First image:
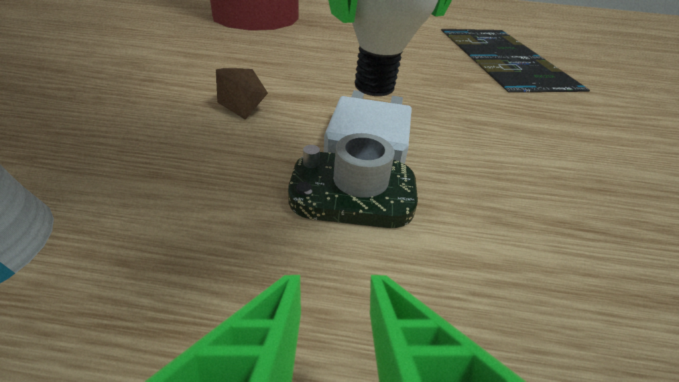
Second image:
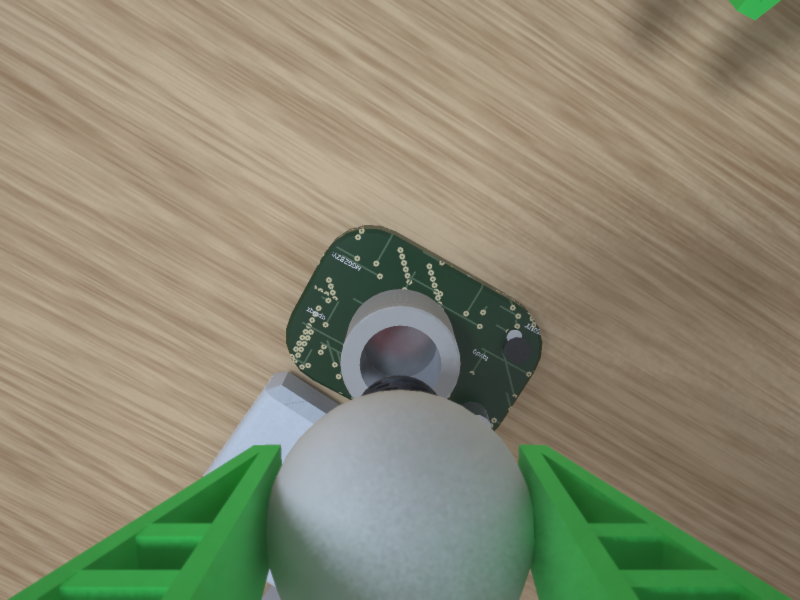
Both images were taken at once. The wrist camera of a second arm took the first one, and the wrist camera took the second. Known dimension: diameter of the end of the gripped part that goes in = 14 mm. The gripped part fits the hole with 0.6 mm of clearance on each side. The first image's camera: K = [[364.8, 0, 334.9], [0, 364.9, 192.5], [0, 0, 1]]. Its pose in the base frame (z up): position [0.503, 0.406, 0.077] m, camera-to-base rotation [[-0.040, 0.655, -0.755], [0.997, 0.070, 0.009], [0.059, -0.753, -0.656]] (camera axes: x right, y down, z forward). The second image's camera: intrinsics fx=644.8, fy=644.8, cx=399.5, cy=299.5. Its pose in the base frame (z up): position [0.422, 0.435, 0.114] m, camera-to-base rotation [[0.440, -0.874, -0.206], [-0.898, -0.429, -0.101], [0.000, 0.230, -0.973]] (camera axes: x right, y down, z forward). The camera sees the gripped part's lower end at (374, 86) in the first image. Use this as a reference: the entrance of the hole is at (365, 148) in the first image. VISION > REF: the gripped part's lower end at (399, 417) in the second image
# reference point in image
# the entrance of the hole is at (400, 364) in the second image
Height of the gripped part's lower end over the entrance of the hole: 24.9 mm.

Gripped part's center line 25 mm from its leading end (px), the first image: (387, 7)
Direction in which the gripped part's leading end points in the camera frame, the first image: [-0.08, 0.72, 0.69]
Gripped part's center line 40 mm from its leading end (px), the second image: (400, 578)
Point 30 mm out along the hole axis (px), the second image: (400, 434)
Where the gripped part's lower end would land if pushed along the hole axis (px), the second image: (399, 363)
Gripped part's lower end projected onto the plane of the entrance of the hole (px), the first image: (365, 148)
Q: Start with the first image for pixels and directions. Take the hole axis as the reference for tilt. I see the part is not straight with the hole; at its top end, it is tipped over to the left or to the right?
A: It is tipped to the right.
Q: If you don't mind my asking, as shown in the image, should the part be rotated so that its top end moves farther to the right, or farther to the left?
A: Its top end should move 2° farther to the left.
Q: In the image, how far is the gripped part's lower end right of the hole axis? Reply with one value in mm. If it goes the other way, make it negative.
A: 0
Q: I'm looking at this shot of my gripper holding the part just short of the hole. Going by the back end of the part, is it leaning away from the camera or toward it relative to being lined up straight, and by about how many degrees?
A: Toward the camera, 3°
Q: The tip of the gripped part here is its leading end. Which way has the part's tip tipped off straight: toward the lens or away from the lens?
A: Away from the lens, by 3°.
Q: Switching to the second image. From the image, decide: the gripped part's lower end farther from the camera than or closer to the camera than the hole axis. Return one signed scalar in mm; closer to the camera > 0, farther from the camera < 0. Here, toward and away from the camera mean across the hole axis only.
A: 0
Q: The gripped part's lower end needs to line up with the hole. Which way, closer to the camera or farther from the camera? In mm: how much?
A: 0 mm
